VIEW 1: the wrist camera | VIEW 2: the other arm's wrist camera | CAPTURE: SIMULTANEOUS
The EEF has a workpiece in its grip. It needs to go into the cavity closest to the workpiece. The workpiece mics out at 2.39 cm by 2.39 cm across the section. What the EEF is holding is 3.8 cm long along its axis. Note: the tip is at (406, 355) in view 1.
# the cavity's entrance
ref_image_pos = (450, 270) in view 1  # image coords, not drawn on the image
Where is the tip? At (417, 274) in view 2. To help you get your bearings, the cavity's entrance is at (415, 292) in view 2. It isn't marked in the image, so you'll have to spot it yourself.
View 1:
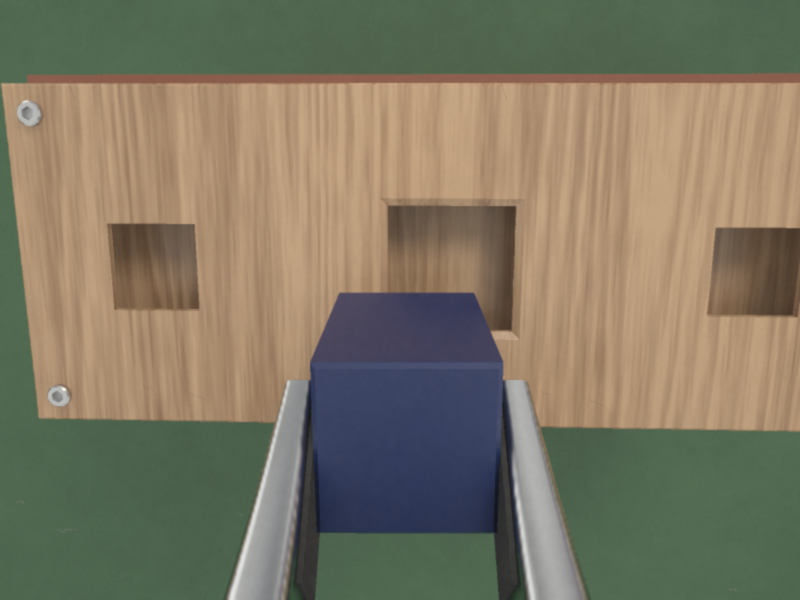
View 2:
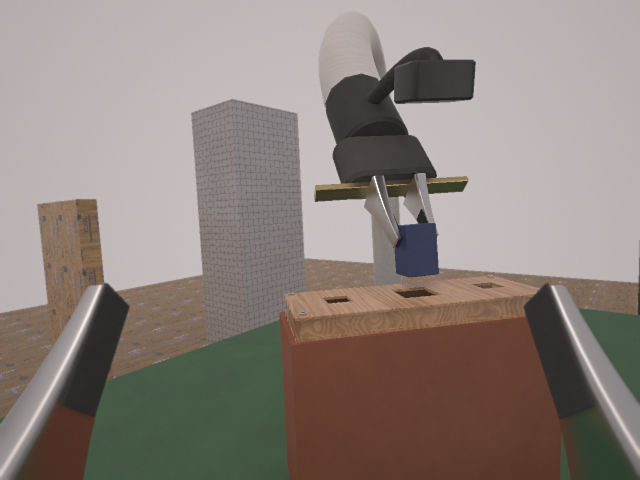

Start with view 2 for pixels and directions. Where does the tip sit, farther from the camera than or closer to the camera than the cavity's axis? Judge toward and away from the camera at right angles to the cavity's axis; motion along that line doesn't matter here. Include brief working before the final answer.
Tip at (417, 274), cavity at (415, 292)
Gap along the axis ≈ 10.2 mm
Pushed straight in, it lands at (417, 287)
Its miss has a component of 4.9 px farther from the camera
Scale that way ≈ 0.3 px/mm
Offset = 4.9 / 0.3 = 16.3 mm
So: farther
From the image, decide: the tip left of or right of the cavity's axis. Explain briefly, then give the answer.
Tip at (417, 274), cavity at (415, 292)
Gap along the axis ≈ 10.2 mm
Pushed straight in, it lands at (417, 287)
Its miss has a component of 2.0 px right
Scale that way ≈ 1.38 px/mm
Offset = 2.0 / 1.38 = 1.4 mm
So: right
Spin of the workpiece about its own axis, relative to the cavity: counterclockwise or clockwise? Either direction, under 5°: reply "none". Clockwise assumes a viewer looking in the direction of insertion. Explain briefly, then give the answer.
Across its tip, its midline runs from (403, 275) to (430, 272)
Matched to the cavity, that would run from (403, 275) to (430, 272)
So it's rolled about 0°
So: none
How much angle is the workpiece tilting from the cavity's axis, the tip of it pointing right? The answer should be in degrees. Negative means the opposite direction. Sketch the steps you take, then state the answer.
Tip at (417, 274)
30 mm back along its center line: (414, 234)
If it were straight, that would be at (416, 234)
The difference has a component of 1.8 px left
At about 1.36 px/mm, that's 1.8 / 1.36 = 1.3 mm
Its rear end leans asin(1.3 / 30) = 2° that way, so its tip points right
So: 2
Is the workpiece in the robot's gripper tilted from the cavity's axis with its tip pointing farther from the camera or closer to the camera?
closer
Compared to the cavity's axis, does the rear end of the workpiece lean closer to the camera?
no
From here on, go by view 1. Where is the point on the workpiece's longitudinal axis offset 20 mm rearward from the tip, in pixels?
(406, 397)
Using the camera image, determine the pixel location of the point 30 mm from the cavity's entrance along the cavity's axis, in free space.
(458, 301)
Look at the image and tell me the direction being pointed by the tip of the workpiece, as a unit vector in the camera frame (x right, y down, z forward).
[0.01, -0.25, 0.97]
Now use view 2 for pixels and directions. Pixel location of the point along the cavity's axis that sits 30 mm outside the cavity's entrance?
(414, 251)
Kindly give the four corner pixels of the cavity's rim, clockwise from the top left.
(392, 290), (423, 287), (439, 294), (406, 297)
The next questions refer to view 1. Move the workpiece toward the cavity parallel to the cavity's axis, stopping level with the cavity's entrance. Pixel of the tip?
(408, 340)
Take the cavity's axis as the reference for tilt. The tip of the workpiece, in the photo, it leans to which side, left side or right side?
left
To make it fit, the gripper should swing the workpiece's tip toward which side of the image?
Right
